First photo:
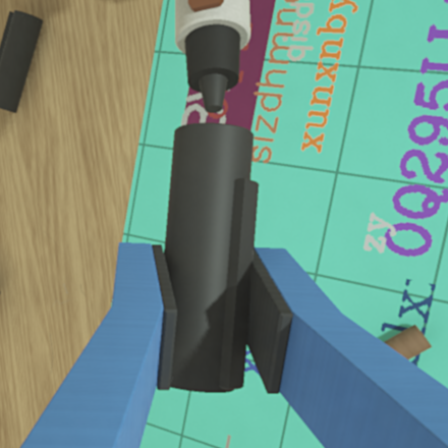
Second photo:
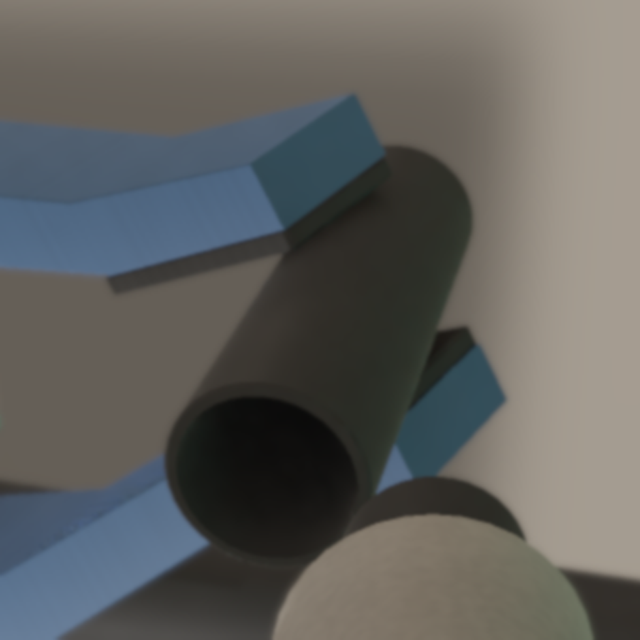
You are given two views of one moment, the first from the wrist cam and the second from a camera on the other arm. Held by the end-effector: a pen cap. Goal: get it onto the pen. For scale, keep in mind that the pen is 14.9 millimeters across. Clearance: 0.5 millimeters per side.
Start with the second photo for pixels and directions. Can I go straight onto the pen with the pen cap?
No. Tilt the pen cap's tail end 8° left and 9° away from the camera, pivoting on its leading end. Move the pen cap 14 mm right and 6 mm toward the camera. Then slide it straight on.
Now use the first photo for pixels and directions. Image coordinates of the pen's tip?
[213, 109]
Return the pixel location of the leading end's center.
[213, 132]
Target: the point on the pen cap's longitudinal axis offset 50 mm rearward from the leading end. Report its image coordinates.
[196, 350]
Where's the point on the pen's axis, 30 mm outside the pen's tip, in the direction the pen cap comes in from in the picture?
[215, 219]
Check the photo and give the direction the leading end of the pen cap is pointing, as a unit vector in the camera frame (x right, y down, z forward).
[0.09, -0.99, 0.06]
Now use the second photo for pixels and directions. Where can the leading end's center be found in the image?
[266, 478]
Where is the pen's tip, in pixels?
[435, 512]
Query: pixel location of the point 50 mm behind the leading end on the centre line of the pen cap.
[385, 241]
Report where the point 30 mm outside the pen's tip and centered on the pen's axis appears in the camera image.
[438, 370]
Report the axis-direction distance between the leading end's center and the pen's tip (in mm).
13 mm
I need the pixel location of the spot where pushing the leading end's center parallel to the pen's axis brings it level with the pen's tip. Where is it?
[245, 554]
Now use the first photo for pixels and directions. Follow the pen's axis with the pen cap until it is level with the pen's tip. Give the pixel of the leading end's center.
[212, 80]
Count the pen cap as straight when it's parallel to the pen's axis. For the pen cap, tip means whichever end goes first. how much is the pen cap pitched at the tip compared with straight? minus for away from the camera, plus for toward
+11°
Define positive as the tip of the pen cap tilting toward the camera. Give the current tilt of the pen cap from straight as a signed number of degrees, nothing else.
11
